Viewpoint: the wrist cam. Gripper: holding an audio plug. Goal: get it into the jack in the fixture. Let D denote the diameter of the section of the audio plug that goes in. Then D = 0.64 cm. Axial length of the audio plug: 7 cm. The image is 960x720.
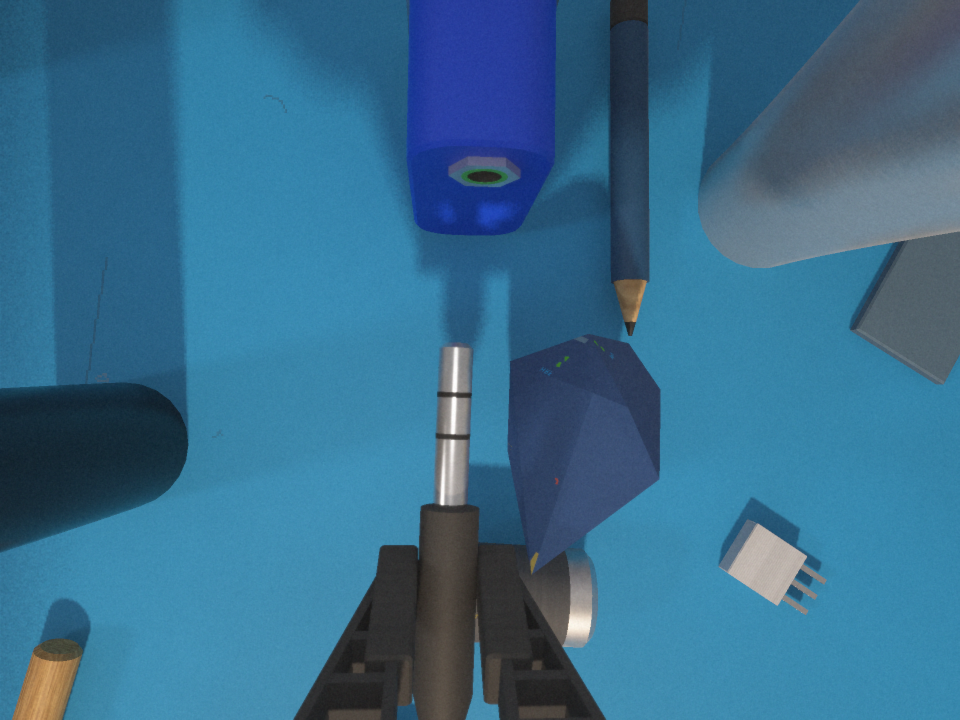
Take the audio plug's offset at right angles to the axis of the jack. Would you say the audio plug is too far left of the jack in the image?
Yes
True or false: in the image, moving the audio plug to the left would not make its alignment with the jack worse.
False
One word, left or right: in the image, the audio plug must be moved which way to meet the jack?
right
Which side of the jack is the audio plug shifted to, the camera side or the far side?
The camera side, 6.2 mm.
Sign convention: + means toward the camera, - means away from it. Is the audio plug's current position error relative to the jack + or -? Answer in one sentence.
The error is +.
